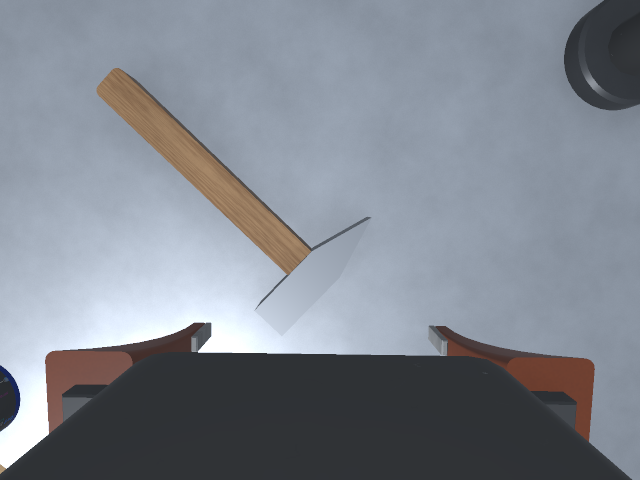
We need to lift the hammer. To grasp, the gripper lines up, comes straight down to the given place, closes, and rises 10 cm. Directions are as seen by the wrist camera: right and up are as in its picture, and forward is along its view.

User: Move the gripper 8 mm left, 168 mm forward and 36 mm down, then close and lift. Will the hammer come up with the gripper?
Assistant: No

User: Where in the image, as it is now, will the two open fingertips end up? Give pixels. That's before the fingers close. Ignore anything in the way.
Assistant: (259, 322) and (361, 324)

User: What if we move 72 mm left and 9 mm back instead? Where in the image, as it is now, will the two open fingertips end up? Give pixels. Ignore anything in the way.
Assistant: (23, 334) and (253, 338)

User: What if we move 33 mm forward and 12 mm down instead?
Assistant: (231, 336) and (408, 338)

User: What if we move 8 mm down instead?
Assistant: (211, 348) and (428, 351)

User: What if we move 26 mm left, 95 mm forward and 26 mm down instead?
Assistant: (215, 331) and (347, 333)

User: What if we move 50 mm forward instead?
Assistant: (238, 307) and (400, 309)

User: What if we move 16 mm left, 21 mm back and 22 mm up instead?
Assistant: (150, 283) and (401, 286)

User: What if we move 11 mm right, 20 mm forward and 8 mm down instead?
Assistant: (247, 335) and (438, 338)

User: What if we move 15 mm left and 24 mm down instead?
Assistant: (176, 386) and (392, 389)
